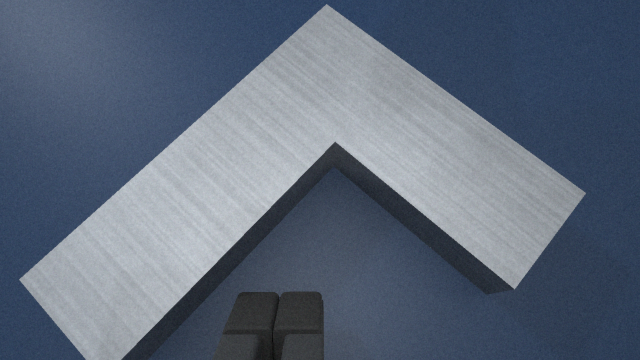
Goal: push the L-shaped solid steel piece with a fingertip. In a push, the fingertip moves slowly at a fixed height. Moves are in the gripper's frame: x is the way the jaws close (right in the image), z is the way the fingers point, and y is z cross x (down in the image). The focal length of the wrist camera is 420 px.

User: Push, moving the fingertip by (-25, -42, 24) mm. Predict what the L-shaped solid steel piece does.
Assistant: It slides, and turns clockwise by about 40° (seen from above).
